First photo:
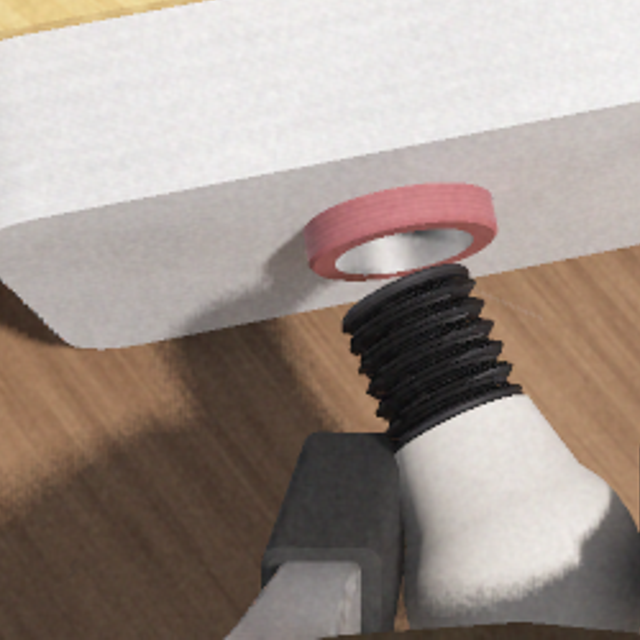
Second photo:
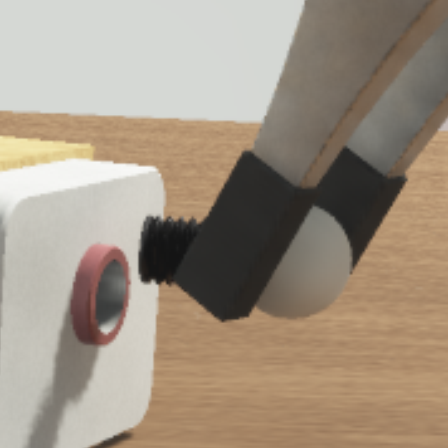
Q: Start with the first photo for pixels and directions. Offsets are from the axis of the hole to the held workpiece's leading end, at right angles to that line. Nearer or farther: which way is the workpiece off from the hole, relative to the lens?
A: Nearer
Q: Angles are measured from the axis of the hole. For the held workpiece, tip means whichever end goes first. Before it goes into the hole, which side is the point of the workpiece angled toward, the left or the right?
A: It's angled toward the left.
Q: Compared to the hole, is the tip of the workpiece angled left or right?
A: Left.
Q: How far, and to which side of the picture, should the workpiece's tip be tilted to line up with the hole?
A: 13° to the right
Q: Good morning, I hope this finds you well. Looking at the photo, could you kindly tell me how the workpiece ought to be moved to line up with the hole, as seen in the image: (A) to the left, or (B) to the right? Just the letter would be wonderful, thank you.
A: B
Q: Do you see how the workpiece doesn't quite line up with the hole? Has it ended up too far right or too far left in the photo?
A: It's ended up too far left.
